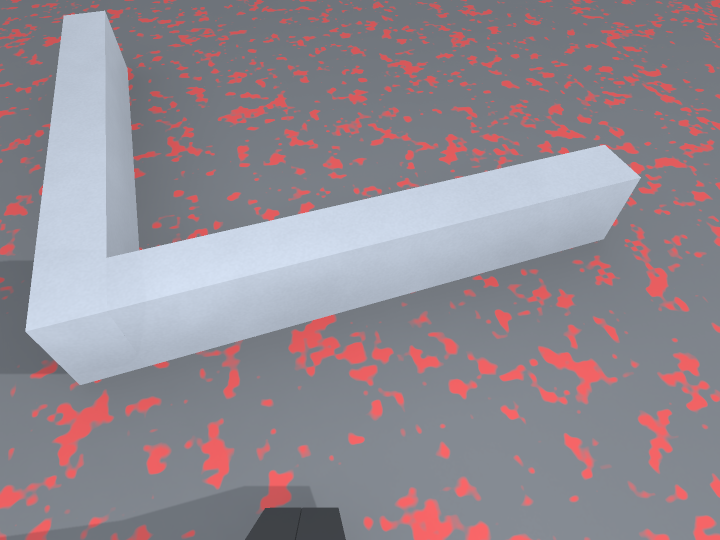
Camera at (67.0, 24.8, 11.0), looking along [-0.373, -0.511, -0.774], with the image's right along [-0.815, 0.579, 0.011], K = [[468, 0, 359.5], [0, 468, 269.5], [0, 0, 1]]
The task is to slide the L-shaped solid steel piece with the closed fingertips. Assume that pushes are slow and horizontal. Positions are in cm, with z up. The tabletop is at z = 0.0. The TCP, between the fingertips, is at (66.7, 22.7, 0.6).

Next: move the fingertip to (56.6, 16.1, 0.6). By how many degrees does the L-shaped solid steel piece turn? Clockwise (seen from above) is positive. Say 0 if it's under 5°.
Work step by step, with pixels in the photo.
The push goes from (302, 528) to (453, 167).
In the photo, it goes mostly up.
The center of mass is at (221, 191). Projected to the push's height, it's at (226, 207).
The push's line passes right of the center of mass.
Pushing up, right of the center of mass, turns it counterclockwise.
Answer: -23

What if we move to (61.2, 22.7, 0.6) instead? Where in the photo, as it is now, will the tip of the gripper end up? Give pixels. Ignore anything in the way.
(498, 381)

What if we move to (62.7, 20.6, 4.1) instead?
(408, 258)

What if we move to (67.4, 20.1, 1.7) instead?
(204, 420)
